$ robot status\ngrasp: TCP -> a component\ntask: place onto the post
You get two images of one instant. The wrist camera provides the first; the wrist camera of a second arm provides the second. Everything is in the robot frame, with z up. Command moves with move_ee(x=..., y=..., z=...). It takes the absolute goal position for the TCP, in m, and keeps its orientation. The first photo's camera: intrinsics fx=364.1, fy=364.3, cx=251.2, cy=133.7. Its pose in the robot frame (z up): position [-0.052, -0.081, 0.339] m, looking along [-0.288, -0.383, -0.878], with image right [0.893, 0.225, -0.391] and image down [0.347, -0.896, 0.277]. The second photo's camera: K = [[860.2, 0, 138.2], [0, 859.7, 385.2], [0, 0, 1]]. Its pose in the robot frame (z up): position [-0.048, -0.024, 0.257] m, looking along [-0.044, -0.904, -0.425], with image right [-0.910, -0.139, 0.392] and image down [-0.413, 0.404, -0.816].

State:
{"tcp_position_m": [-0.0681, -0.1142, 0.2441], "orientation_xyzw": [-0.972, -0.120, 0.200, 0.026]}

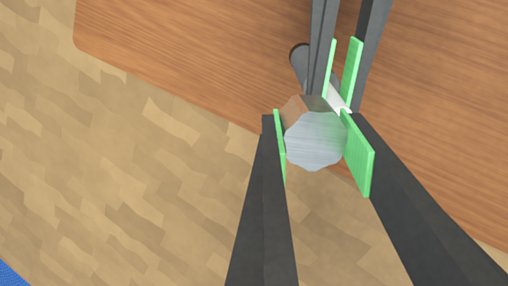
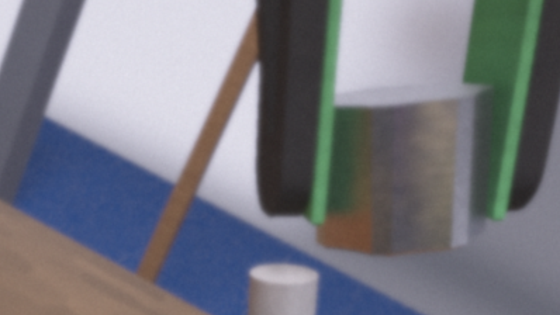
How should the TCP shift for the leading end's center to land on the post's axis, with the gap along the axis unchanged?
move_ee(x=-0.0579, y=-0.1122, z=0.2397)

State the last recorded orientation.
[-0.972, -0.120, 0.200, 0.026]
